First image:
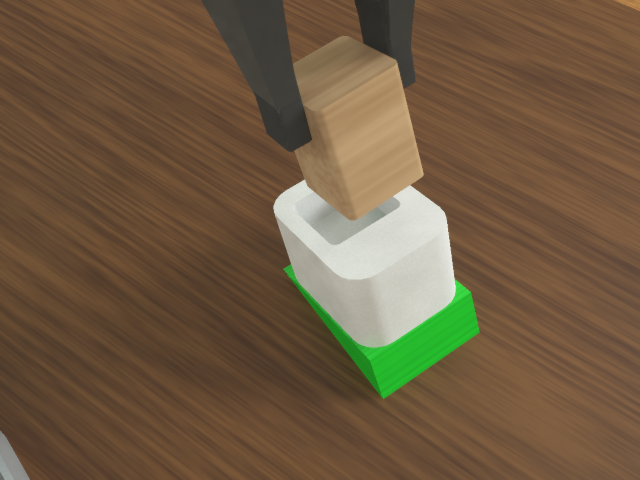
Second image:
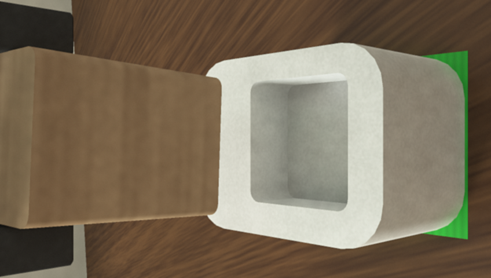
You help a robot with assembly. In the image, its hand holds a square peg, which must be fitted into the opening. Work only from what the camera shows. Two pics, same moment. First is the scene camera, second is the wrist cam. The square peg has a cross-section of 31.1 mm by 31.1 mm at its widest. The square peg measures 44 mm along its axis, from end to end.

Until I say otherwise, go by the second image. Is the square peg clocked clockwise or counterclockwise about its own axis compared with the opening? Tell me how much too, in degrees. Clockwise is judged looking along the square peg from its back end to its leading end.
0°

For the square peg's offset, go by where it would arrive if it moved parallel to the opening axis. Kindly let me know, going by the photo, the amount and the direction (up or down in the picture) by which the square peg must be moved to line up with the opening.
Up, 1 mm

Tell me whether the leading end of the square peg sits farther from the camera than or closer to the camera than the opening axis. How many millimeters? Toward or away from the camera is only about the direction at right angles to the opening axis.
18 mm farther

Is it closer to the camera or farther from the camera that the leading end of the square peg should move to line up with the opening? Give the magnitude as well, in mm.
18 mm closer

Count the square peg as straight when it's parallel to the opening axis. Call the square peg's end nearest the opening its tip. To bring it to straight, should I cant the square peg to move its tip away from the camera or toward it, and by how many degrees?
Tip toward the camera, 3°

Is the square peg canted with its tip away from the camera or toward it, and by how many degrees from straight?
Tip away from the camera, 3°

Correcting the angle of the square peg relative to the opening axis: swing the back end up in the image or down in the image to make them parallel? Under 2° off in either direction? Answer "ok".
Down

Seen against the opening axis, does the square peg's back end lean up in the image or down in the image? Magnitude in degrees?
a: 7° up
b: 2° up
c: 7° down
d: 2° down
b
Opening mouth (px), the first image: (345, 205)
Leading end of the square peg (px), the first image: (363, 179)
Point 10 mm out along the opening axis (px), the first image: (340, 185)
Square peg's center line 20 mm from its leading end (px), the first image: (349, 132)
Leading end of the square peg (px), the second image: (175, 145)
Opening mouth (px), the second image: (295, 142)
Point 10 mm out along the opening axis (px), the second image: (266, 142)
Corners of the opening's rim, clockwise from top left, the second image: (250, 82), (347, 71), (347, 212), (250, 201)
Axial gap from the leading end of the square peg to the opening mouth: 23 mm
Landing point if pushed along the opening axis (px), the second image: (244, 144)
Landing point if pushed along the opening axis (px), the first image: (374, 227)

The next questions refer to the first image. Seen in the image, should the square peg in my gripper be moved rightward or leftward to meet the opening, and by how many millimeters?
Leftward, 9 mm

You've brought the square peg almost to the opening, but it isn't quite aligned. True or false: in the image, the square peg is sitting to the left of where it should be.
False

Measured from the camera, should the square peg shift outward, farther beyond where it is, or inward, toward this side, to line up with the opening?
Outward

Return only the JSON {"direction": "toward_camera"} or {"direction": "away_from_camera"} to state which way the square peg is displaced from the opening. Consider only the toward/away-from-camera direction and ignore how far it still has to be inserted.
{"direction": "toward_camera"}
